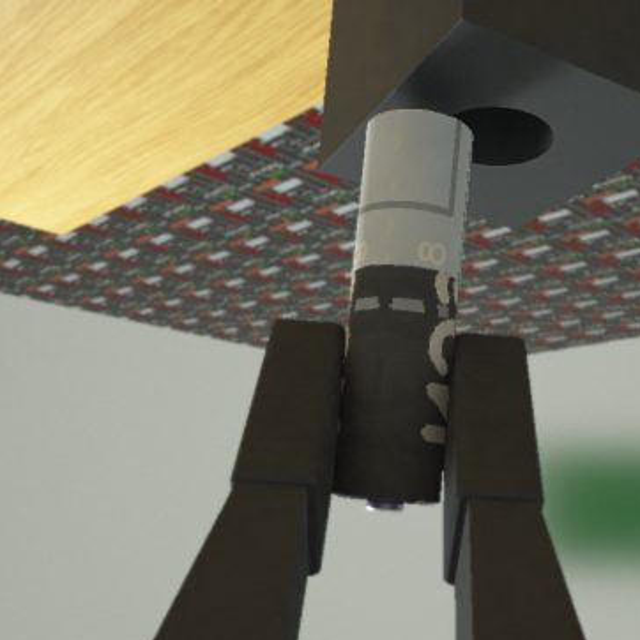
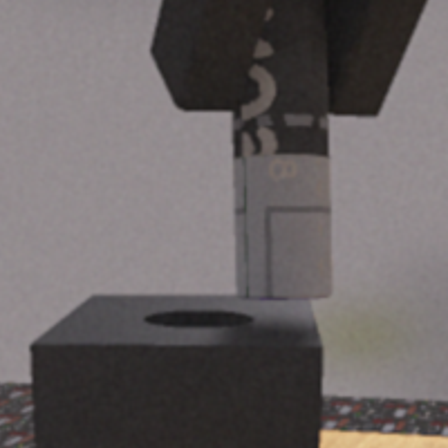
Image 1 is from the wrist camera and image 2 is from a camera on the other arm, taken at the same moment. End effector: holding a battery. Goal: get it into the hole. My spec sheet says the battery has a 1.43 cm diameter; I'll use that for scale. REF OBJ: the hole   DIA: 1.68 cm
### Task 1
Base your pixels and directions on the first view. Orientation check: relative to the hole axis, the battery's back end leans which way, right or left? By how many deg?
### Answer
Left, 1 deg

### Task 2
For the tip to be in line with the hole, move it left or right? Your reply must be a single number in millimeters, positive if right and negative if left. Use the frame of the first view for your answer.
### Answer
10

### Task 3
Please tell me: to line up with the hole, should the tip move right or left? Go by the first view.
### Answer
Right

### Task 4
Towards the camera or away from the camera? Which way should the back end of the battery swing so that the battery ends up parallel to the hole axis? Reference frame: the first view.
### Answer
Towards

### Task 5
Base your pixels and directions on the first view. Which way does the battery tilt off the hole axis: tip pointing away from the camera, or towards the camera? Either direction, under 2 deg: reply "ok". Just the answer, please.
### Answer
Towards

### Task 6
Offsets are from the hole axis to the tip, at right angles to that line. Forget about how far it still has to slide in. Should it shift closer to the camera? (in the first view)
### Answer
No

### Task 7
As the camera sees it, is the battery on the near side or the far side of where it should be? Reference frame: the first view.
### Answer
the near side
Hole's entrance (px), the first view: x=495, y=138
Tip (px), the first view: x=420, y=130
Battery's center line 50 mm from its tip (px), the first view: x=385, y=500
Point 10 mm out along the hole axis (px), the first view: x=491, y=203
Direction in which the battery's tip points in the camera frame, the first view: [0.09, -0.99, 0.07]
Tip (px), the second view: x=284, y=297
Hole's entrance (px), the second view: x=198, y=318
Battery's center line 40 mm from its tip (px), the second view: x=277, y=31
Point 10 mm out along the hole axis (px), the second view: x=198, y=252
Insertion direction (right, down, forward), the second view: [0.01, 0.97, 0.26]
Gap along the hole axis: 4 mm
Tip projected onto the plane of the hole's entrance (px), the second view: x=284, y=321
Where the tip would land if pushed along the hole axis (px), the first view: x=421, y=106
